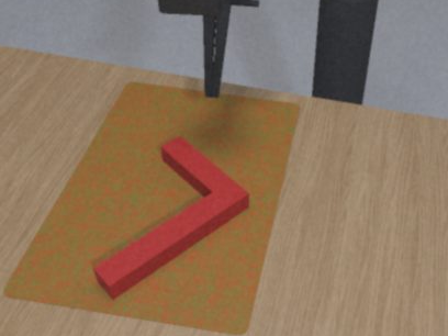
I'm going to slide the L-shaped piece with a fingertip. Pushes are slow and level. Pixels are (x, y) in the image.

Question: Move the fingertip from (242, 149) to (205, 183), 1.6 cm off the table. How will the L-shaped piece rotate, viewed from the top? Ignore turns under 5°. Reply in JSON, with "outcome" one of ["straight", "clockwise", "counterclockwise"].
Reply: {"outcome": "straight"}
